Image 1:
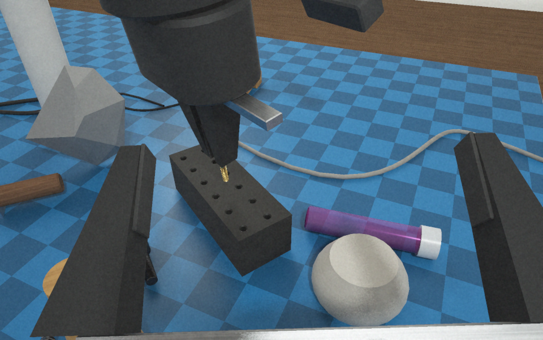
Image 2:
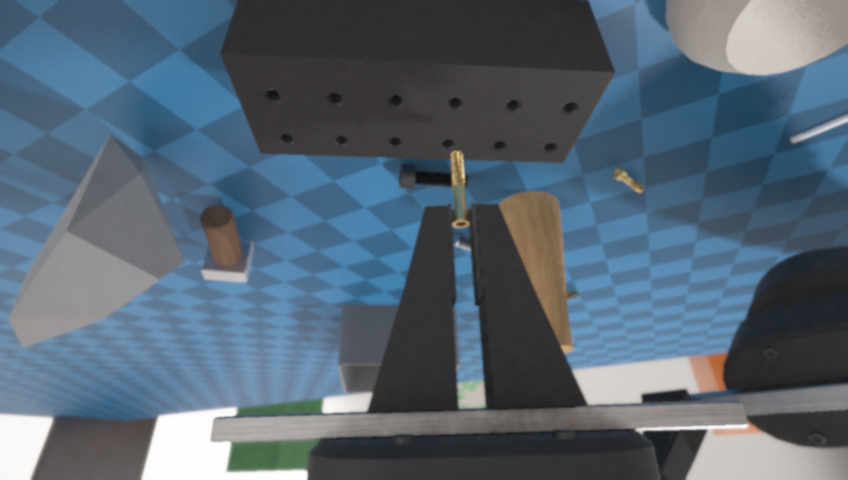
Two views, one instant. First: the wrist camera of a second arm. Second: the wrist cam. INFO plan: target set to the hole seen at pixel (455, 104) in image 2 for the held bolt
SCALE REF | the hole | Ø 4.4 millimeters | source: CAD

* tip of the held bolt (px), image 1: (226, 180)
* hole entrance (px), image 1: (238, 186)
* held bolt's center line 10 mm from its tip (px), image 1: (223, 169)
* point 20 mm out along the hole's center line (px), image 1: (236, 165)
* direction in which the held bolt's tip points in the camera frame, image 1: [0.10, 0.75, 0.65]
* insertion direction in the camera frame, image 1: [0.01, 0.79, 0.61]
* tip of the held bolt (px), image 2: (456, 153)
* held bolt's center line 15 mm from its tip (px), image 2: (459, 193)
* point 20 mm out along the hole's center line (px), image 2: (459, 152)
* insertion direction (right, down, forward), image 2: [-0.03, -0.87, 0.49]
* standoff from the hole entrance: 11.9 mm
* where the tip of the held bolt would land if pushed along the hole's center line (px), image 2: (454, 127)
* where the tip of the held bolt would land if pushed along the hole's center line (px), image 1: (227, 192)

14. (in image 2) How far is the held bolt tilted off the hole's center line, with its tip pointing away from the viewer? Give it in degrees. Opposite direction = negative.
-5.9

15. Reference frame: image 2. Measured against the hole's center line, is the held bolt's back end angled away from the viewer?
yes

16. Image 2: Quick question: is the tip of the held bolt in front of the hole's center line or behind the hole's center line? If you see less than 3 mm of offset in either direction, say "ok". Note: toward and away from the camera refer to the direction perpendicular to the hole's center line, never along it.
behind

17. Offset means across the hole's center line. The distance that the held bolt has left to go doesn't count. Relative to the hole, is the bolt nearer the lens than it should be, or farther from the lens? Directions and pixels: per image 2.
Farther
